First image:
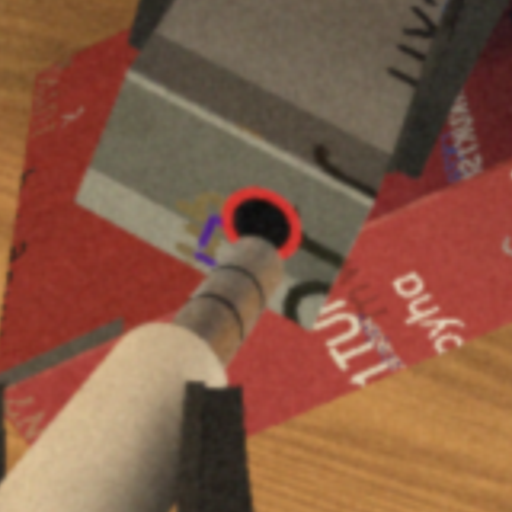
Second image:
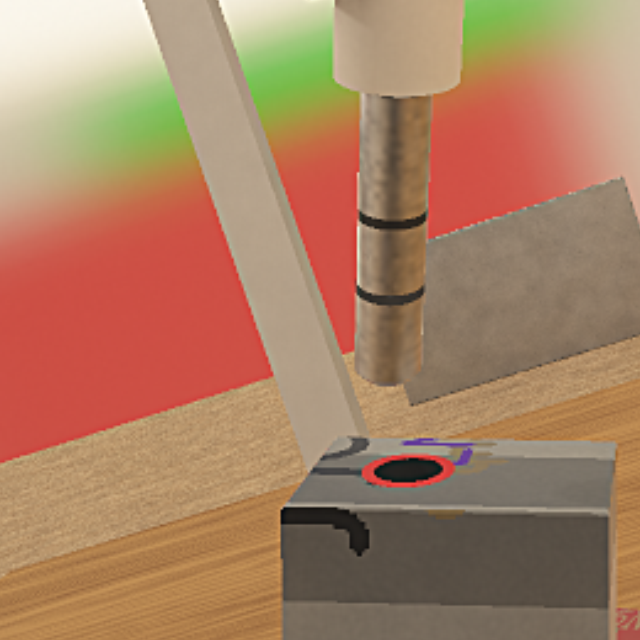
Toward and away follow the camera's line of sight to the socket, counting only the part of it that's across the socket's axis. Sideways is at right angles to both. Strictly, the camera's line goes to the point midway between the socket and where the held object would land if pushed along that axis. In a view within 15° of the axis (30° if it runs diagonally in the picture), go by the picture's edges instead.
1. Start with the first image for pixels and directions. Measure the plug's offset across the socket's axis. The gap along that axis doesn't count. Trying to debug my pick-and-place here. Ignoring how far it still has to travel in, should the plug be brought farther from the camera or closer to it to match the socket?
Farther

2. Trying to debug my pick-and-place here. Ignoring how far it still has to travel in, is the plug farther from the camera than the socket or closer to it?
Closer

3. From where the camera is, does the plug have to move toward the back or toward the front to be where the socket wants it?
back

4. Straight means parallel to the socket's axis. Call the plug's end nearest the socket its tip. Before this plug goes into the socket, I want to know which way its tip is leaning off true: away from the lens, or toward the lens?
Away from the lens

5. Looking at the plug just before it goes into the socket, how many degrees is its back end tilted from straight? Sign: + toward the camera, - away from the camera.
+14°

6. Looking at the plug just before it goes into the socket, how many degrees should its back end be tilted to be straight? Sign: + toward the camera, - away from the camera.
-14°

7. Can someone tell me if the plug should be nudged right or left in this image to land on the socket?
It should be nudged left.

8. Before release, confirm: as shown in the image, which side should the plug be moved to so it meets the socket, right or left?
Left
